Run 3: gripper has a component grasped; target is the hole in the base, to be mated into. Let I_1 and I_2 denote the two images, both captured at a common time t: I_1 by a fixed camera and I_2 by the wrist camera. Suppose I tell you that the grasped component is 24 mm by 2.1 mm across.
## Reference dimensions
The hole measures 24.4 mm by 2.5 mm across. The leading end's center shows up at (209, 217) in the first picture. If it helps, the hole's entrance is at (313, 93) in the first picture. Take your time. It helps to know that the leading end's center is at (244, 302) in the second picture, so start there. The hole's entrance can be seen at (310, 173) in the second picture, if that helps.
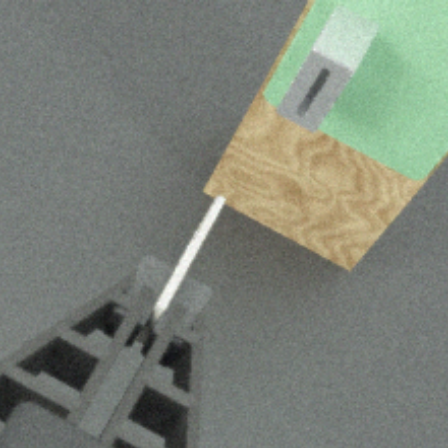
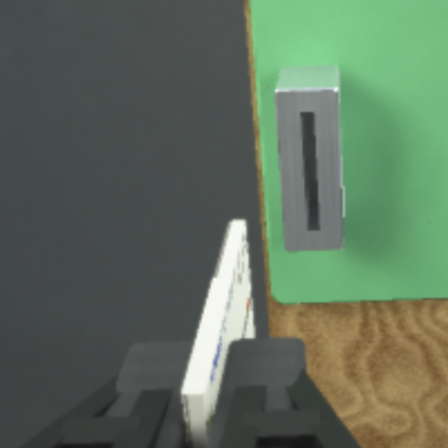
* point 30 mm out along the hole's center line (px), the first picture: (257, 190)
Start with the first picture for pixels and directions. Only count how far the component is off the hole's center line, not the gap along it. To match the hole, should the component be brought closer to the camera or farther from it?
Farther
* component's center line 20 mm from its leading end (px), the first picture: (172, 284)
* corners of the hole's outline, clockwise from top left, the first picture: (323, 67), (332, 71), (303, 117), (294, 113)
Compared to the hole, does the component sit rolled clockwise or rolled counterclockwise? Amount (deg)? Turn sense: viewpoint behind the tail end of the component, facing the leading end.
0°
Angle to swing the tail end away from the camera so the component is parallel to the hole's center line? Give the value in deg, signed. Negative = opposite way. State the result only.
1
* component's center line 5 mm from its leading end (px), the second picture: (239, 324)
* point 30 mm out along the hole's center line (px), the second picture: (302, 259)
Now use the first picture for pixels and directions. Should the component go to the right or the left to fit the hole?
It should go to the right.
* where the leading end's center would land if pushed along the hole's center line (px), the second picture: (272, 164)
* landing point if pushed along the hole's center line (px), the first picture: (290, 76)
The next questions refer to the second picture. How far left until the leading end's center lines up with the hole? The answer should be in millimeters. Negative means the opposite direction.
-7.2
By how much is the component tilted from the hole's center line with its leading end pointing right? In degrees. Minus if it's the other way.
-1
